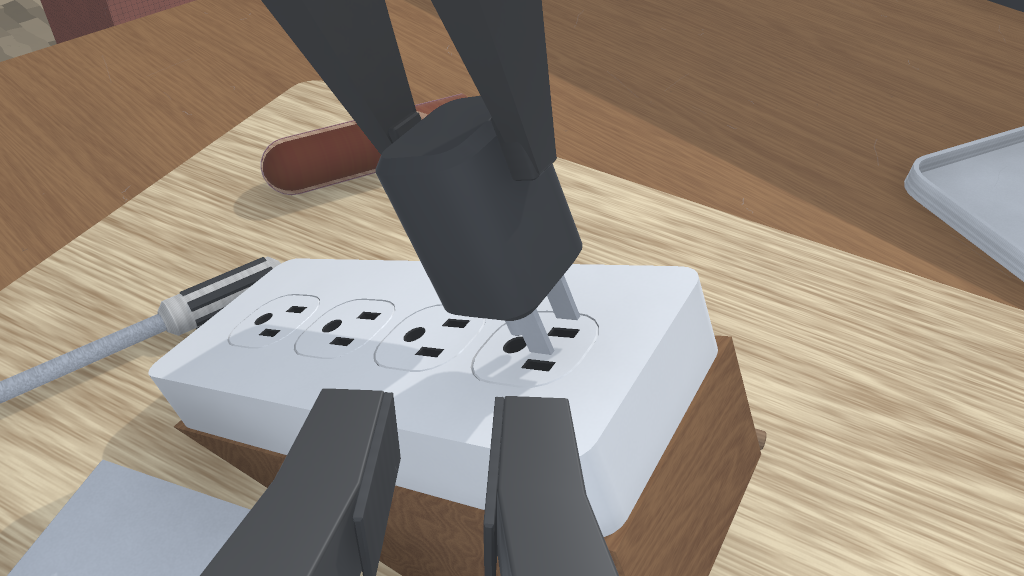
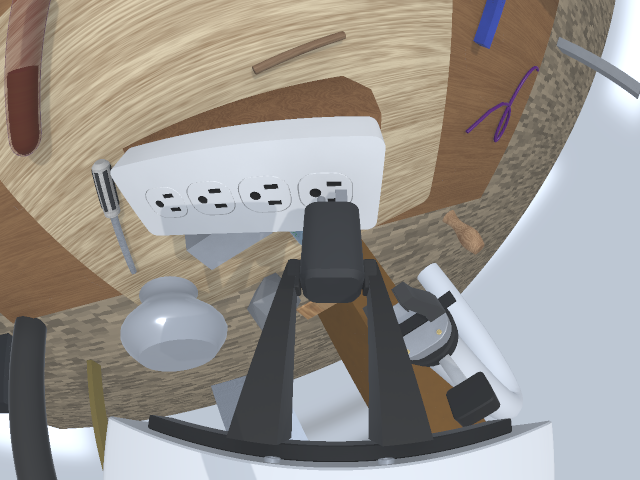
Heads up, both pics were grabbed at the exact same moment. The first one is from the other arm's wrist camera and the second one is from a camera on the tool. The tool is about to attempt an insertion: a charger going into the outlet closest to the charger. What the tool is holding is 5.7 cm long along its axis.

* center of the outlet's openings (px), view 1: [534, 346]
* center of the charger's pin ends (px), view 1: [538, 333]
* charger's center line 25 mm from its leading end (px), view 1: [502, 249]
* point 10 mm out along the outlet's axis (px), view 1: [521, 314]
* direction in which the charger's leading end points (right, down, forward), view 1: [0.35, 0.79, 0.49]
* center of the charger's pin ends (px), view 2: [331, 198]
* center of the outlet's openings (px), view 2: [325, 192]
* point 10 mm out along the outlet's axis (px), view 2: [325, 204]
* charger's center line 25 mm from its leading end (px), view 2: [331, 233]
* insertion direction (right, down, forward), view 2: [0.03, -0.78, 0.62]
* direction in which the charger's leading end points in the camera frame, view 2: [0.02, -0.81, 0.59]
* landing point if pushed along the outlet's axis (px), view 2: [331, 192]
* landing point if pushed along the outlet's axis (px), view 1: [545, 348]
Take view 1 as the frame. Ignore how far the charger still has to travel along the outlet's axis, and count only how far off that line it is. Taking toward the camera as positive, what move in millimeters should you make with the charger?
-3 mm
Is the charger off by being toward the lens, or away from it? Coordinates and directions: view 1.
Toward the lens, 3 mm.
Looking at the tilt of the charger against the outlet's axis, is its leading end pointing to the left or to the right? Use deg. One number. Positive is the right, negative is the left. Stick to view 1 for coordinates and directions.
1
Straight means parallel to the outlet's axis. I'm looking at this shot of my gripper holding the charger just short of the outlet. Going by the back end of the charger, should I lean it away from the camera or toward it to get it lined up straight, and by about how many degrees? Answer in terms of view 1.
Away from the camera, 2°
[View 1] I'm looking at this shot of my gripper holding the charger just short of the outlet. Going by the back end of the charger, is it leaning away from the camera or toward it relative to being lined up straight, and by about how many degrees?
Toward the camera, 2°
